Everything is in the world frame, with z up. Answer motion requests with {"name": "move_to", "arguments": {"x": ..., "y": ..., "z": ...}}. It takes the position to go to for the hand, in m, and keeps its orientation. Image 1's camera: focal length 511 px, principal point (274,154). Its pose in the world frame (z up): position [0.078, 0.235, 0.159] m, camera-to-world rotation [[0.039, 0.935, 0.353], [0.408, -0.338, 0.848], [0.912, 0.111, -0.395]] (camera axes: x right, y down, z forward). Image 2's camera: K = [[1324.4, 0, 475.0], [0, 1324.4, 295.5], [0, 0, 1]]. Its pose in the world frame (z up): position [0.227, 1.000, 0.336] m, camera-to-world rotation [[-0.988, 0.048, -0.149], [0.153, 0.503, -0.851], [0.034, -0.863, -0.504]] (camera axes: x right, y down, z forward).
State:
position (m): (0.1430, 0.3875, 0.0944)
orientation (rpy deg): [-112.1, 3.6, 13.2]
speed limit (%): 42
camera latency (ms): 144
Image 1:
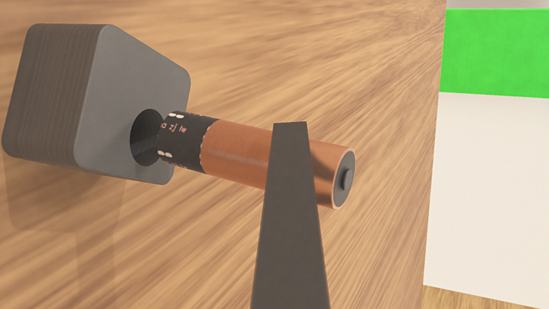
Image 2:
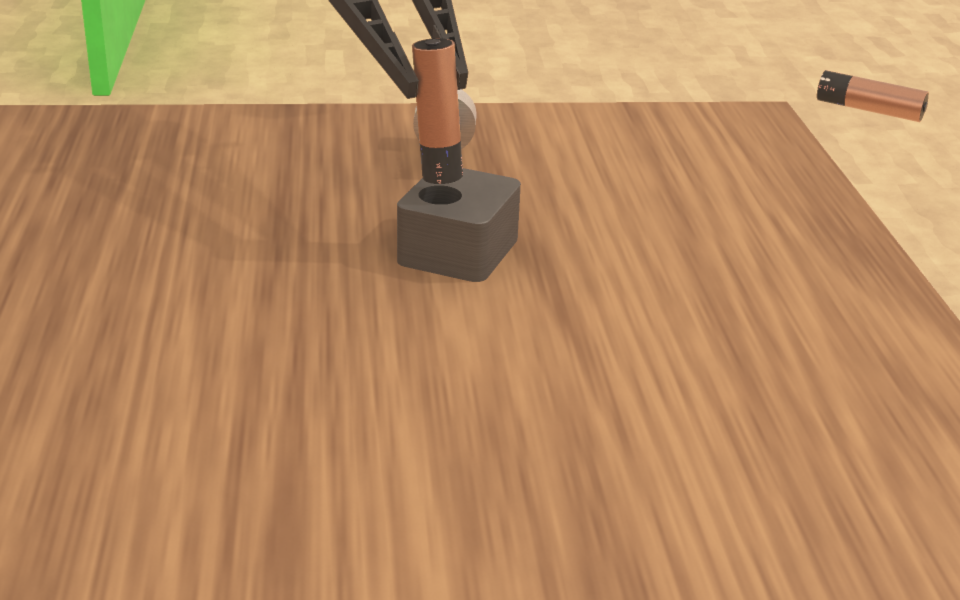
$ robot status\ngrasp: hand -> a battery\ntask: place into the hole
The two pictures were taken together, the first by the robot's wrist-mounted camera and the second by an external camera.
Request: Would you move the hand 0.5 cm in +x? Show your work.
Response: Now at (0.1430, 0.3875, 0.0944)
Move by (0.0050, 0.0000, 0.0000)
x: 0.1430 + 0.0050 = 0.1480
y: 0.3875 + 0.0000 = 0.3875
z: 0.0944 + 0.0000 = 0.0944
=> {"name": "move_to", "arguments": {"x": 0.1480, "y": 0.3875, "z": 0.0944}}
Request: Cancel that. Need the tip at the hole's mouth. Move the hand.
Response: {"name": "move_to", "arguments": {"x": 0.1439, "y": 0.3860, "z": 0.0834}}
